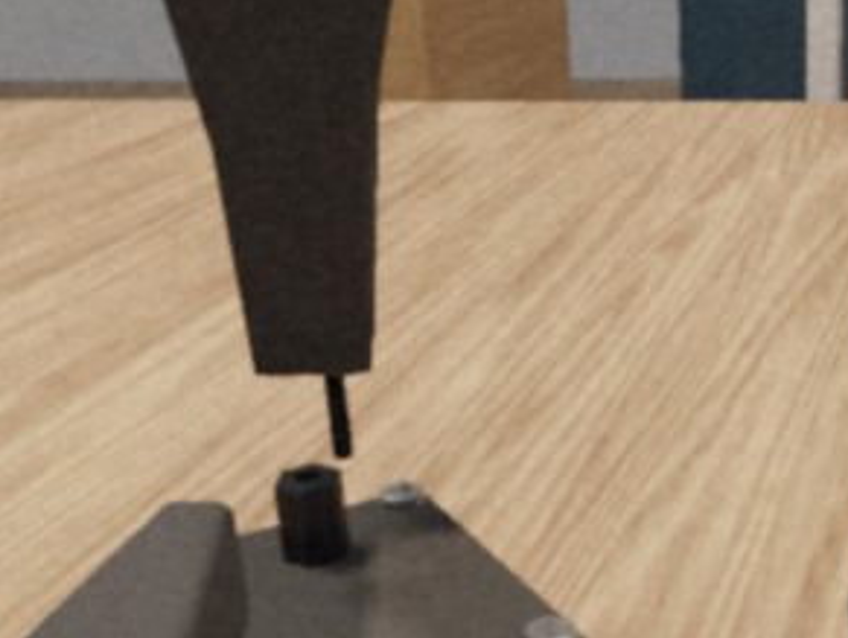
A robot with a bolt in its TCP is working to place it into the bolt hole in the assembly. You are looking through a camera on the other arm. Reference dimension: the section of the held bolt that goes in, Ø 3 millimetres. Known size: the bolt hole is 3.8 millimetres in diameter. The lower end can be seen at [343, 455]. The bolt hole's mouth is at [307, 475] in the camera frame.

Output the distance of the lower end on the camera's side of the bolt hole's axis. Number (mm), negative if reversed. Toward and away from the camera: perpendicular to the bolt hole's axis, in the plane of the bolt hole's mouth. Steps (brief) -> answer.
Lower end at [343, 455], bolt hole at [307, 475]
Gap along the axis ≈ 1.9 mm
Pushed straight in, it lands at [345, 468]
Its miss has a component of 2.6 px away from the camera
Scale that way ≈ 3.06 px/mm
Offset = 2.6 / 3.06 = 0.8 mm
Answer: -0.8
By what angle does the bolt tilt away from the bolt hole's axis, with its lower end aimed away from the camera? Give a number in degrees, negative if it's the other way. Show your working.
If it were straight, the bolt would be seen about 66° from end-on
It's seen about 61° from end-on
Its tail end leans 66 - 61 = 5° towards the camera, so its lower end points away from the camera
Answer: 5
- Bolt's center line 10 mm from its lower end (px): [335, 389]
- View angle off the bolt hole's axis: 66 degrees
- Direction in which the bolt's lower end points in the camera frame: [0.05, 0.90, 0.43]
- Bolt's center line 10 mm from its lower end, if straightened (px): [335, 386]
